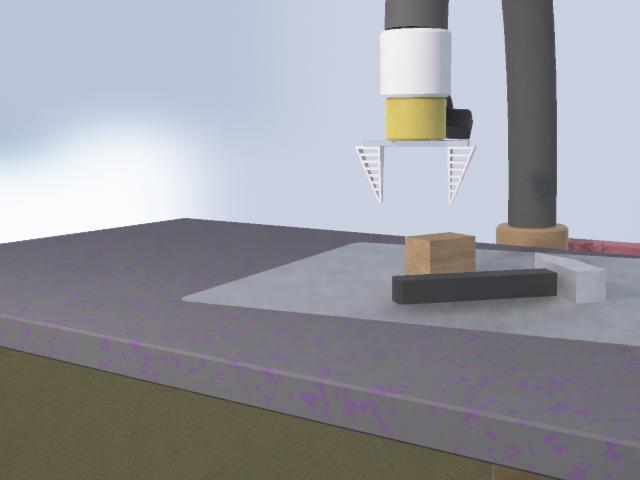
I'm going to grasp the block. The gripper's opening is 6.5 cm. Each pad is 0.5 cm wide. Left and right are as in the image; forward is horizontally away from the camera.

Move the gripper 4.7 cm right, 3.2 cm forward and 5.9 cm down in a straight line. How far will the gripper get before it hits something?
About 5.2 cm
